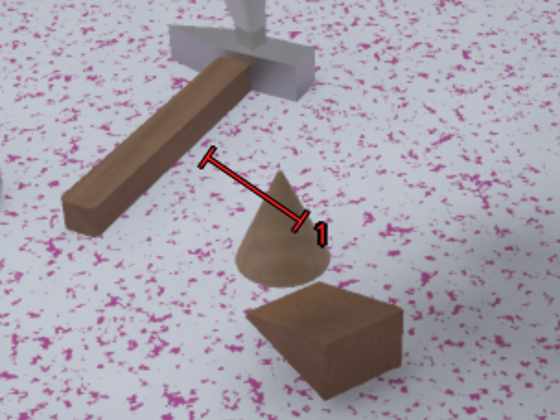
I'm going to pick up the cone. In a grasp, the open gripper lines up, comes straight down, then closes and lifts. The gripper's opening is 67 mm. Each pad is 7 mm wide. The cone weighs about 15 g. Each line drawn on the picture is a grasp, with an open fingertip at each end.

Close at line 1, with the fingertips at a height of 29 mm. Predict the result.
It's held firmly, and lifts cleanly.
